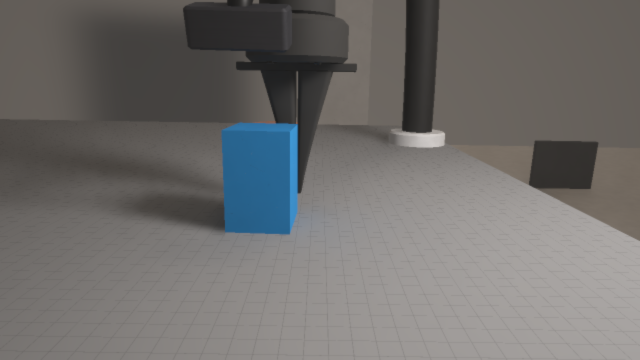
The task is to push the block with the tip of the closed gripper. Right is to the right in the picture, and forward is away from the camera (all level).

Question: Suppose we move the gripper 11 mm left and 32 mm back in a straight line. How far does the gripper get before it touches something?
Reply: About 16 mm
